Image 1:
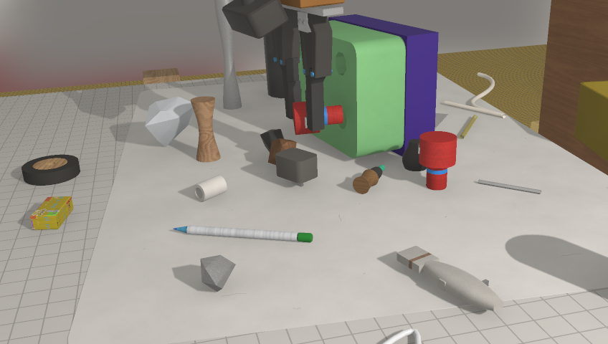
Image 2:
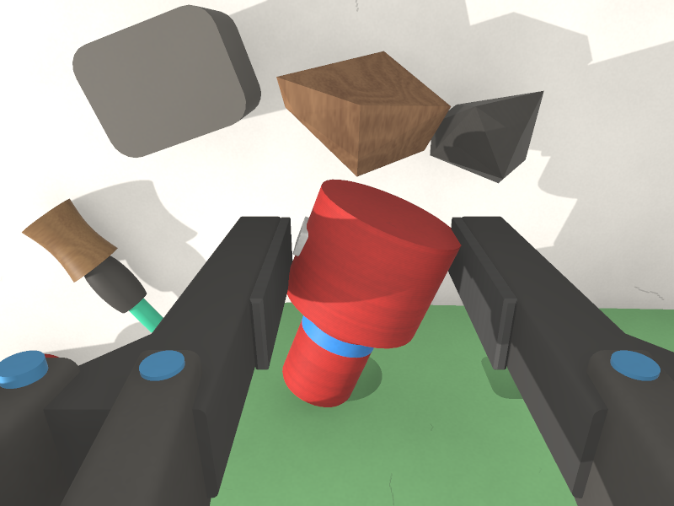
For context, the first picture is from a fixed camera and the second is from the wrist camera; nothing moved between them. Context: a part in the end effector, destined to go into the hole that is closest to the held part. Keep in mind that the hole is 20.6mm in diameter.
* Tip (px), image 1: [341, 114]
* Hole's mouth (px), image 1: [341, 118]
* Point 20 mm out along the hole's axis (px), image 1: [323, 121]
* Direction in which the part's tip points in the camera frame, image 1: [0.99, -0.10, 0.06]
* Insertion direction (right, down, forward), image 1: [0.90, -0.19, 0.39]
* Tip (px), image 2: [316, 381]
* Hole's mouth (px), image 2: [343, 373]
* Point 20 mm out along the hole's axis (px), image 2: [344, 308]
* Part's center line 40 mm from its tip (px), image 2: [379, 240]
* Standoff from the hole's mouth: 3.1 mm
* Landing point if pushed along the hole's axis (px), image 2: [316, 390]
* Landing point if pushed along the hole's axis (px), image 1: [344, 113]
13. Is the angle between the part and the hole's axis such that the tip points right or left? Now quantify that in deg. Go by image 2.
Left, 20 degrees
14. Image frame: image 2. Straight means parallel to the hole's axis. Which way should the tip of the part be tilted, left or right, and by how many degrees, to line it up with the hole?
Right, 20 degrees
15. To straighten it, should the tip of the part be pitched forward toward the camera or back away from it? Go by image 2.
The tip should be pitched back away from the camera.
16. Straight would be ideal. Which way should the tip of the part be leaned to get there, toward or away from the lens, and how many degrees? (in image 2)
Away from the lens, 2°
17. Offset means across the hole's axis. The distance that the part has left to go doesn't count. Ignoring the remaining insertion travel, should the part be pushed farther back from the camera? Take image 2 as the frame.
Yes.
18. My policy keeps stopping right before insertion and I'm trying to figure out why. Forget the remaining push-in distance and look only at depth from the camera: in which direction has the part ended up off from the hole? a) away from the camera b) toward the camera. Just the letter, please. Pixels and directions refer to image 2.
b
